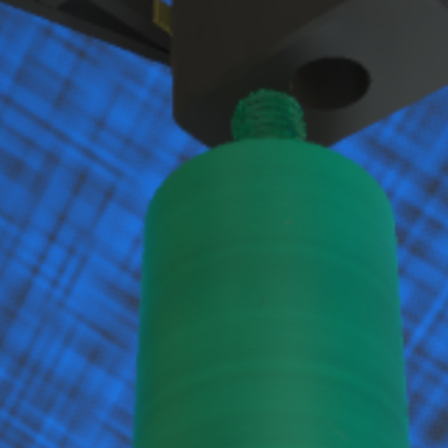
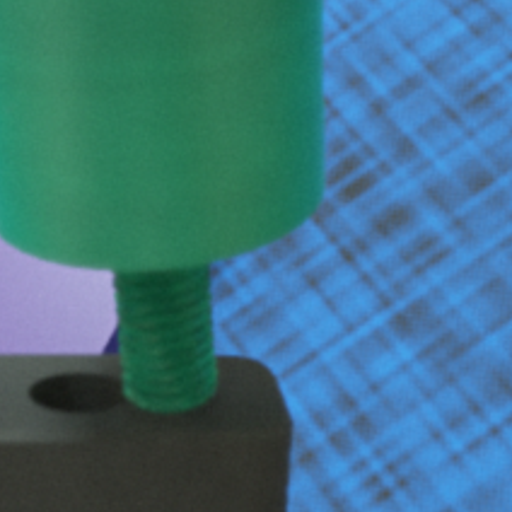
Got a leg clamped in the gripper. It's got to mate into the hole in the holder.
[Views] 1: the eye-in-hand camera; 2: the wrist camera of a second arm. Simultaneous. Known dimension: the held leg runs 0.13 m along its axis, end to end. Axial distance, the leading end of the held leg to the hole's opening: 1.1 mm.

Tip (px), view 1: (268, 116)
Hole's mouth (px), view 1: (330, 84)
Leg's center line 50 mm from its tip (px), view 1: (270, 403)
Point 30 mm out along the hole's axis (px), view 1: (344, 276)
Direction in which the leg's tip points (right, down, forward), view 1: [0.00, -0.82, 0.57]
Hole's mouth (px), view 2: (78, 391)
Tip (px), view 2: (170, 387)
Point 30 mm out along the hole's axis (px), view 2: (78, 111)
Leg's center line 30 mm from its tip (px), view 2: (148, 120)
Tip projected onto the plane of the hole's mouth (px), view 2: (170, 397)
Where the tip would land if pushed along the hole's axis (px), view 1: (268, 110)
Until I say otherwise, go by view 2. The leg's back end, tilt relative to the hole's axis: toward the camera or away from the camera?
Toward
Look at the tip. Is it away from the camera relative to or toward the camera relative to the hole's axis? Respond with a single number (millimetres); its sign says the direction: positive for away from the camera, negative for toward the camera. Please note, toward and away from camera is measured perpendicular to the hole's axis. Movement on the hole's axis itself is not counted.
-1
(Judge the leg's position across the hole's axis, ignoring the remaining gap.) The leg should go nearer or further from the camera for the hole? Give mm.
Further, 1 mm.
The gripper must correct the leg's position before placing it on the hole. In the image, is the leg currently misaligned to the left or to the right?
To the right
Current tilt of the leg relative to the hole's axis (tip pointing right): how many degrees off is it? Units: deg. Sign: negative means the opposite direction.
6
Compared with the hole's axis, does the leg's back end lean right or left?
Left
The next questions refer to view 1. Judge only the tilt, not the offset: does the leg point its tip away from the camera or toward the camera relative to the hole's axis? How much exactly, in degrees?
Away, 12 degrees
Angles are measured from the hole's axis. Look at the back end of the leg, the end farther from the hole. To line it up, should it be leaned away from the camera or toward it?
Away
